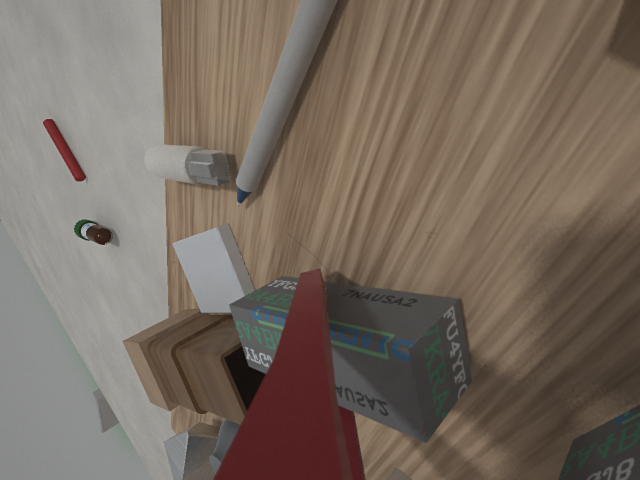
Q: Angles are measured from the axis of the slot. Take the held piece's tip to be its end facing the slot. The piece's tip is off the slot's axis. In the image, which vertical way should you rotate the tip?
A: Down
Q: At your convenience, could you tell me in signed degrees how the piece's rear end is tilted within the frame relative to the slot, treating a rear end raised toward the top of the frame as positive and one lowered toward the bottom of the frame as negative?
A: -9°
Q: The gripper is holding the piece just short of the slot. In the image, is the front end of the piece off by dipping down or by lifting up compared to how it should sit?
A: up
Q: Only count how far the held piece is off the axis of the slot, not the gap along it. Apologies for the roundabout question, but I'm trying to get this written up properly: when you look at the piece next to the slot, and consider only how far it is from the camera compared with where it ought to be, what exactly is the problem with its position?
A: It's too close to the camera
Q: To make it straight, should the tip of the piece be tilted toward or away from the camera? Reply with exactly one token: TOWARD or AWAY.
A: AWAY
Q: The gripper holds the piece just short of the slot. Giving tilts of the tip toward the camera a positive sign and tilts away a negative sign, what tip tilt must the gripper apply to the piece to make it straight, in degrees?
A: -6°
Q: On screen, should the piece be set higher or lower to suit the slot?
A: lower
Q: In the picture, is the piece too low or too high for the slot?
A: It's too high in the picture.
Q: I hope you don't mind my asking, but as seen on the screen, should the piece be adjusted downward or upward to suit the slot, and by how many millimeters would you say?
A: Downward, 19 mm
